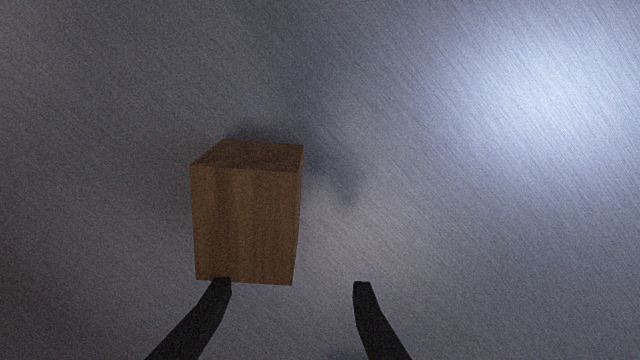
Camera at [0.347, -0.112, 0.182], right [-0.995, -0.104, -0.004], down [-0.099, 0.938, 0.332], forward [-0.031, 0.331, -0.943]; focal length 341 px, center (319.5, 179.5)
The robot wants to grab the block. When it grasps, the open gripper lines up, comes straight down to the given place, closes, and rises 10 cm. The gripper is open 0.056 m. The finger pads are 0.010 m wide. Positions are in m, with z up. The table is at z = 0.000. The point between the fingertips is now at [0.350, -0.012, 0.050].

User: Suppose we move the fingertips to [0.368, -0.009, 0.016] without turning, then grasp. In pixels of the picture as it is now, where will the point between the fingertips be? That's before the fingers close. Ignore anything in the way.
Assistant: [263, 252]

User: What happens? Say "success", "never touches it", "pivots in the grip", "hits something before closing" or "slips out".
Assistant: slips out
